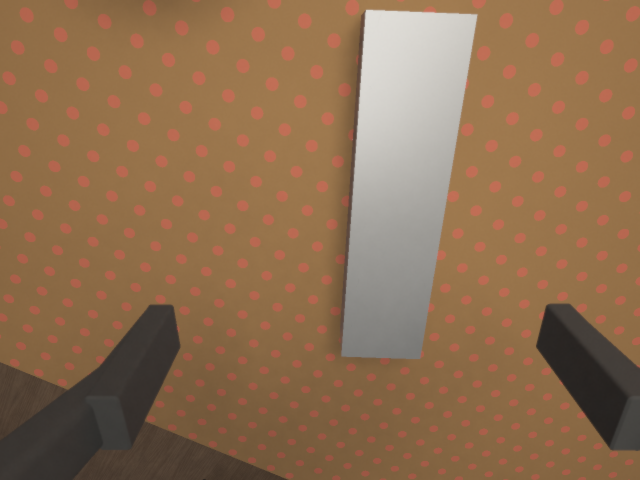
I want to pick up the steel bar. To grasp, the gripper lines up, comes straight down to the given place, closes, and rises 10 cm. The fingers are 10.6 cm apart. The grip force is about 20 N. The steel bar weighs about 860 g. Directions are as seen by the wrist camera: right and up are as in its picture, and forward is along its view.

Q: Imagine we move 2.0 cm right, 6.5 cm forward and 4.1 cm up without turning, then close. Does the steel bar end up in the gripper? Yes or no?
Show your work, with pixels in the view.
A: Open fingertips: [270, 205] and [507, 204]
Their height above the table: 0.3 cm
Way in: clear.
The fingers overlap it by 1.7 cm from their tips.
Width at the pads: 3.8 cm
Once gripped, the pads press on it head-on.
Weight: about 860 g
Center of mass: [394, 206], 0.2 cm horizontally from the middle of where it's gripped
The pads can hold that.
Answer: Yes

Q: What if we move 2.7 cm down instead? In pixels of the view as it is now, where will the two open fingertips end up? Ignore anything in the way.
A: [177, 416] and [539, 417]

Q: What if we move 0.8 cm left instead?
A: [151, 326] and [513, 325]

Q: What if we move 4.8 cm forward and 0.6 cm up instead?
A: [217, 288] and [477, 287]

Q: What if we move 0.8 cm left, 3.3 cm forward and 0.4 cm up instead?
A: [186, 297] and [471, 296]

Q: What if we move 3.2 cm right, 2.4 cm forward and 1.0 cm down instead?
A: [291, 340] and [595, 340]

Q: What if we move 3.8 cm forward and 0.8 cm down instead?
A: [211, 325] and [487, 325]

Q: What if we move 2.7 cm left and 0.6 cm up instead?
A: [85, 305] and [447, 304]
